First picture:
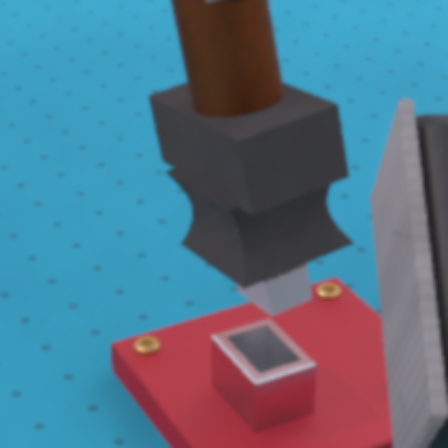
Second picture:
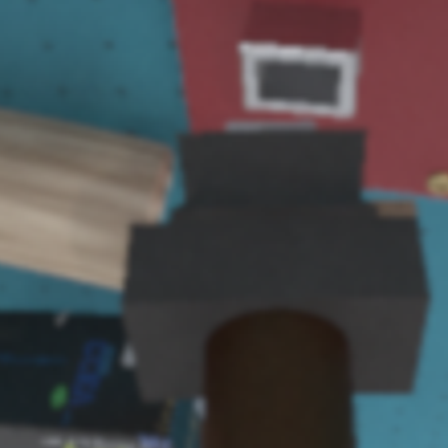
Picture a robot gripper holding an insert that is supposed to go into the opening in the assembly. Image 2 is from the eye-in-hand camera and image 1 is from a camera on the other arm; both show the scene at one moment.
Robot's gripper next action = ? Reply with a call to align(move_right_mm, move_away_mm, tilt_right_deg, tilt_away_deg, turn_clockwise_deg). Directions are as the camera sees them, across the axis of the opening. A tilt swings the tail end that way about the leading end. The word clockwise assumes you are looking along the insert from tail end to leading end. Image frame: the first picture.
align(-1.8, 1.2, 11, -5, 0)
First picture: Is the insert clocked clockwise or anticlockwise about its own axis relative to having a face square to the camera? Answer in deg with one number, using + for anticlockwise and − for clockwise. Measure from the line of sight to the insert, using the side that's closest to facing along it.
25
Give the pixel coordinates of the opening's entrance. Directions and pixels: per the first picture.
(263, 348)
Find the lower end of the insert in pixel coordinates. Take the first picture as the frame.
(274, 296)
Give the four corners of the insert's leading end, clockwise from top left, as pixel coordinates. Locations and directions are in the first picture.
(240, 293), (277, 277), (310, 299), (271, 316)
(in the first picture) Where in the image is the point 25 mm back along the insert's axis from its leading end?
(250, 168)
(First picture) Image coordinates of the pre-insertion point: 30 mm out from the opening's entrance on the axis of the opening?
(267, 205)
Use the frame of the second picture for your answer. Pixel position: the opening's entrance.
(298, 83)
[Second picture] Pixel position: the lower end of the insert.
(272, 143)
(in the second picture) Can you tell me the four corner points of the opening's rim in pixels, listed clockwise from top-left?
(254, 58), (341, 65), (340, 108), (256, 100)
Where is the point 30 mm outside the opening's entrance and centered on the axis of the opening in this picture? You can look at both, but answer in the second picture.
(266, 237)
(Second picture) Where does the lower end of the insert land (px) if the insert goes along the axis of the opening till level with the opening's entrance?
(284, 86)
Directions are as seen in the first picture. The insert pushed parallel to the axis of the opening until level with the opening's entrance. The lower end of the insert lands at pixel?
(273, 352)
